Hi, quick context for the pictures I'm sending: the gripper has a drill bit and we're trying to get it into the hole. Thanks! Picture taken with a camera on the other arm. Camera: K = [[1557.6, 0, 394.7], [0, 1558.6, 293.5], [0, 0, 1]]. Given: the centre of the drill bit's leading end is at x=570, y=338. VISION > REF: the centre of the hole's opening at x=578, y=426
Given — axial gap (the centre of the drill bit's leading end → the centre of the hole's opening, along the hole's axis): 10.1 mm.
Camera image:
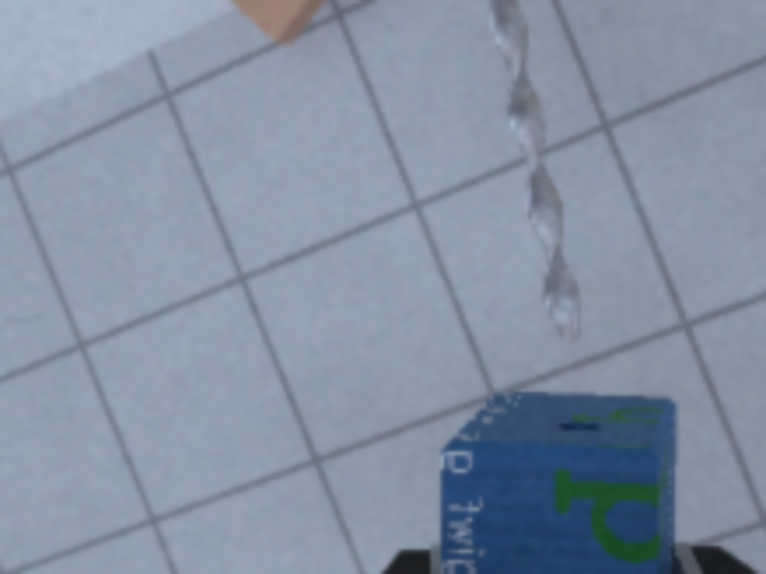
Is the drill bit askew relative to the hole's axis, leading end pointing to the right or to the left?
right
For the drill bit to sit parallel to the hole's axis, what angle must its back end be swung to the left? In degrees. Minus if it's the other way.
-11
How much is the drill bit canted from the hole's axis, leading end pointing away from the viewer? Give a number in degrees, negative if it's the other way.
2
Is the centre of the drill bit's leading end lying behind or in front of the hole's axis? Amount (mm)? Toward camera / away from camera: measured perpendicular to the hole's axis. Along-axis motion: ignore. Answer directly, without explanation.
in front, 9 mm
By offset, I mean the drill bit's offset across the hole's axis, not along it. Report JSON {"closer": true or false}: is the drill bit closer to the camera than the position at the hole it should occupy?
{"closer": true}
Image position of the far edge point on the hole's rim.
x=578, y=422
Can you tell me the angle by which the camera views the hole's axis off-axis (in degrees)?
78°
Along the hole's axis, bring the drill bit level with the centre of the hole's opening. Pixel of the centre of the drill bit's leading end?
x=569, y=447
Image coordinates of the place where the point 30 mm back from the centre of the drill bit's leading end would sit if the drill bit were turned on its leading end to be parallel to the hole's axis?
x=571, y=4
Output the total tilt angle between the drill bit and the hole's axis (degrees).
11°
